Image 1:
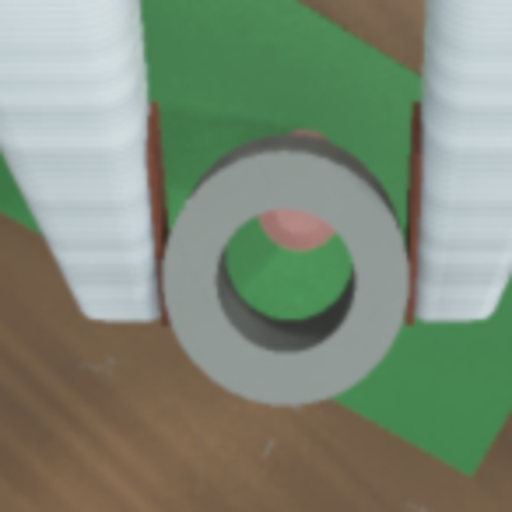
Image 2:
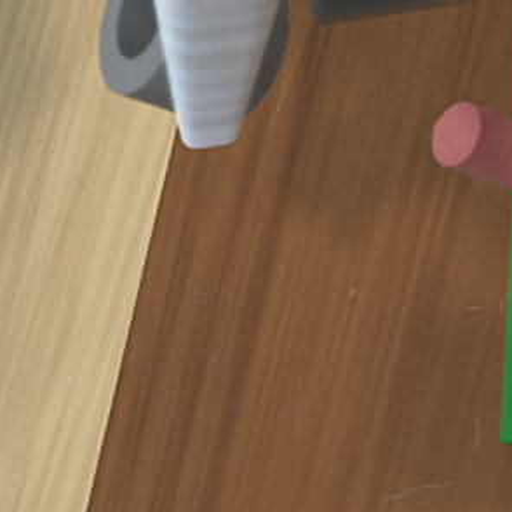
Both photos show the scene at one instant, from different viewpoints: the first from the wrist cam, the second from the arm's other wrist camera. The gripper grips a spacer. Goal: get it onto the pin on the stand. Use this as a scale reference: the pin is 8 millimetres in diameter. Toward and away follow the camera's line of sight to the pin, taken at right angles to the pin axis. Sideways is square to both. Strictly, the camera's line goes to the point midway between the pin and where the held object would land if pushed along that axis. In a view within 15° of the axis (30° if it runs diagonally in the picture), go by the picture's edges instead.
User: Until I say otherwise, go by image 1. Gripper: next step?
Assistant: It's lined up and straight, so guide it straight on.
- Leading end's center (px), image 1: (289, 254)
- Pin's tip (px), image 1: (299, 208)
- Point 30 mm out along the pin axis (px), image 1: (294, 258)
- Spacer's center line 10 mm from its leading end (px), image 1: (286, 275)
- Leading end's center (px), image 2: (241, 49)
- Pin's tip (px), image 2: (445, 130)
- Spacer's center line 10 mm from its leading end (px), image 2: (164, 20)
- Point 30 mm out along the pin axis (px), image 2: (250, 58)
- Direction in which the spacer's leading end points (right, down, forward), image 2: [0.82, 0.14, 0.56]
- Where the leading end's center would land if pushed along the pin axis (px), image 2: (447, 125)
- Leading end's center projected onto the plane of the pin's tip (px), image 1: (295, 202)
